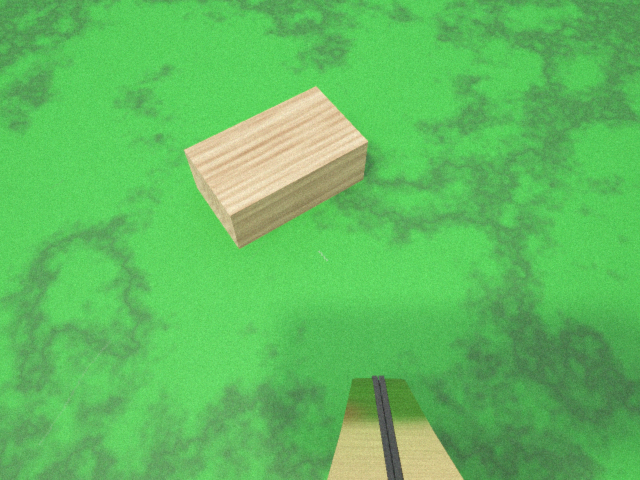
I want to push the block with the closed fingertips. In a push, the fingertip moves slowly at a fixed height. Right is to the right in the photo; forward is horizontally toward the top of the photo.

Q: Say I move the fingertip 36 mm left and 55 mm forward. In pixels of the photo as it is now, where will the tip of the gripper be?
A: (230, 186)

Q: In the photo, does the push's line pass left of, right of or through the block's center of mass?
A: Left of it

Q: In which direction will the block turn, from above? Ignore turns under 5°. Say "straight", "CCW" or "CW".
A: CW

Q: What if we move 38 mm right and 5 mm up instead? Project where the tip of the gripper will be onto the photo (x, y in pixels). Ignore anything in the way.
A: (565, 386)
